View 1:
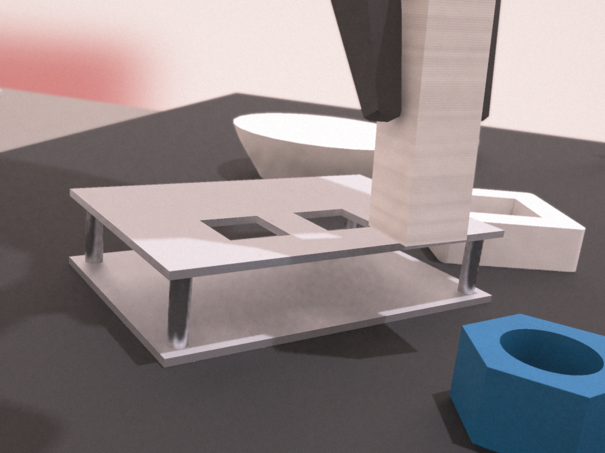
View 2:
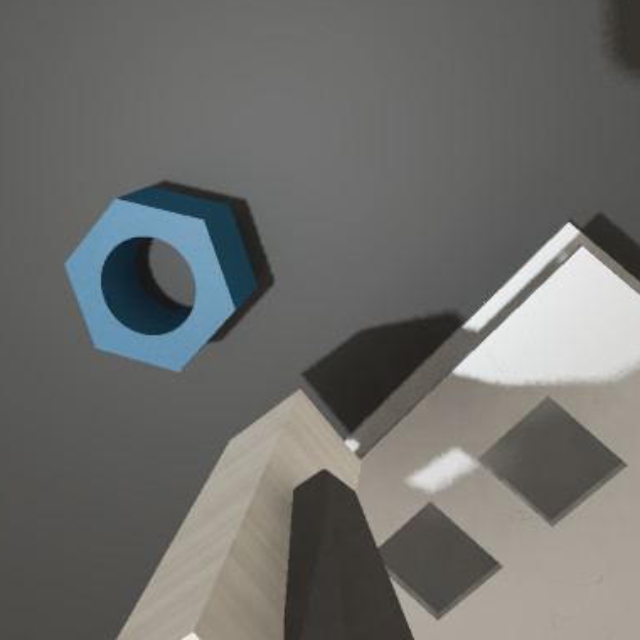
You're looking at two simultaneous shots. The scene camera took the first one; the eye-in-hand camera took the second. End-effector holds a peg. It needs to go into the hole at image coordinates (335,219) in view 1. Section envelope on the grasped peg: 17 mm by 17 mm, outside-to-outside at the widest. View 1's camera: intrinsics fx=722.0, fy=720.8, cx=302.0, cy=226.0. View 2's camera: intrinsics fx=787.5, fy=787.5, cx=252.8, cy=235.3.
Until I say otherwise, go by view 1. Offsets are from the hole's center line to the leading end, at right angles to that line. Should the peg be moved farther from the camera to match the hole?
Yes
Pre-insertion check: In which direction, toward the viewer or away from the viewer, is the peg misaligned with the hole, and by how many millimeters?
Toward the viewer, 26 mm
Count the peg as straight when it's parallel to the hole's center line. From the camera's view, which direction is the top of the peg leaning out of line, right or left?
Left
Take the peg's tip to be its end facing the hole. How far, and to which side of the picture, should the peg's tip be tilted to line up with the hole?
3° to the left
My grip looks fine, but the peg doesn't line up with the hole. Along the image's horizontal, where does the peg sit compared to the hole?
To the right of it.
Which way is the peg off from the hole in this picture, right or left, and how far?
Right, 21 mm
